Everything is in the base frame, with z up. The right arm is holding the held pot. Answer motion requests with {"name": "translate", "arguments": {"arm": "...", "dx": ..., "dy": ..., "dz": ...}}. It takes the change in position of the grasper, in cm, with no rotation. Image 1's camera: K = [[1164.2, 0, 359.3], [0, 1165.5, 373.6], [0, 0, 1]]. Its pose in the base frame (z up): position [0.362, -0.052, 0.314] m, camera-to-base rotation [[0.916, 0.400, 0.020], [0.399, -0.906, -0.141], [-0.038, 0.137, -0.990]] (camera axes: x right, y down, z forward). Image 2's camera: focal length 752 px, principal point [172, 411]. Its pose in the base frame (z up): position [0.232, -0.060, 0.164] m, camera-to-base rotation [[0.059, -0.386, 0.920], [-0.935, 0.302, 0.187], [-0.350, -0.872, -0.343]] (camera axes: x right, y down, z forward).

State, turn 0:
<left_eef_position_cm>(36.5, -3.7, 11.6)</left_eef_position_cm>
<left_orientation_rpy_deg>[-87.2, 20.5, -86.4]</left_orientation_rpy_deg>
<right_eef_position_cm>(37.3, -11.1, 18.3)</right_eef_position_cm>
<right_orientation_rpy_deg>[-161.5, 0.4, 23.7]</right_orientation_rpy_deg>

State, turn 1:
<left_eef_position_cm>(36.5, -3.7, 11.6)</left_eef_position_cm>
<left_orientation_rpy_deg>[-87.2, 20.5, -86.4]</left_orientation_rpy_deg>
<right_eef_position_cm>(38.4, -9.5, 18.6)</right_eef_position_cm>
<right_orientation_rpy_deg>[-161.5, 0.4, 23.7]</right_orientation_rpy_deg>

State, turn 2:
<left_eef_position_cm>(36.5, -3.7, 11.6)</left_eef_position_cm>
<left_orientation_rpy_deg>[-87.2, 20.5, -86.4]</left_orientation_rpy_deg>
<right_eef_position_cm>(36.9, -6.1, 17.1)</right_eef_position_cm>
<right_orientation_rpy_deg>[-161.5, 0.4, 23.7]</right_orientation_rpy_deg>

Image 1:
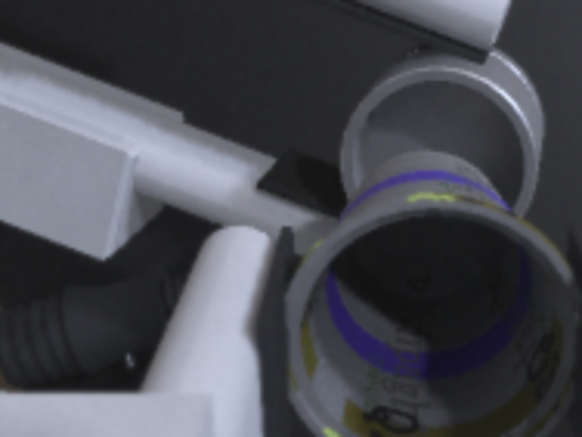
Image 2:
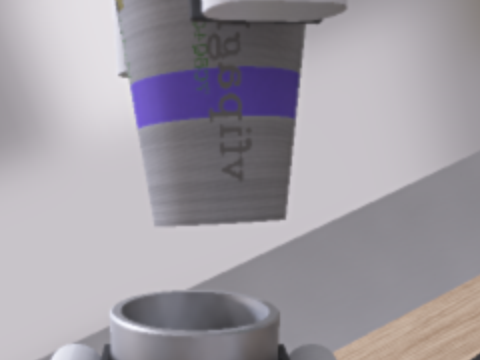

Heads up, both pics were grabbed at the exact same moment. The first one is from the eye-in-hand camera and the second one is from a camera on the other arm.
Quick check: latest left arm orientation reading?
[-87.2, 20.5, -86.4]

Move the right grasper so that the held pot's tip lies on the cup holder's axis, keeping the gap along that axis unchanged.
{"name": "translate", "arguments": {"arm": "right", "dx": -0.2, "dy": 0.4, "dz": 0.1}}
